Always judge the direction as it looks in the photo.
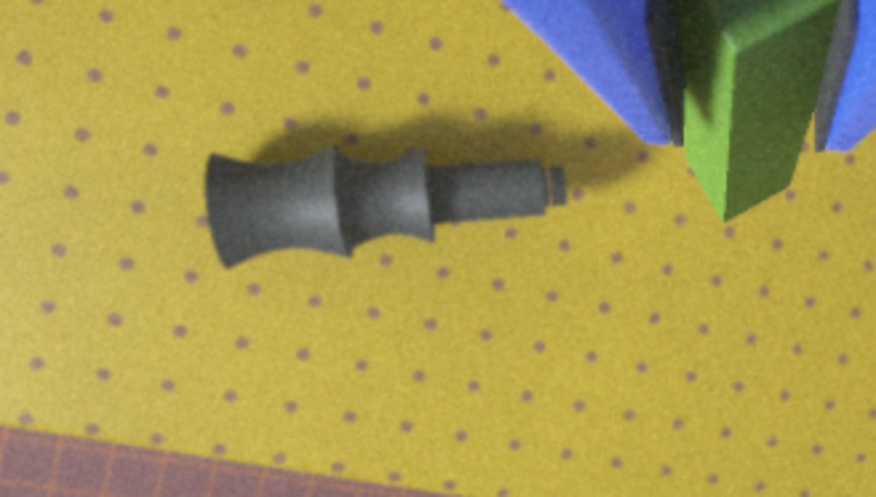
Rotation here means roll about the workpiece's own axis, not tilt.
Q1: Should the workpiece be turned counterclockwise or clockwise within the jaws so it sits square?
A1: clockwise

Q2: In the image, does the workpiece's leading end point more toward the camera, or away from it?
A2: away
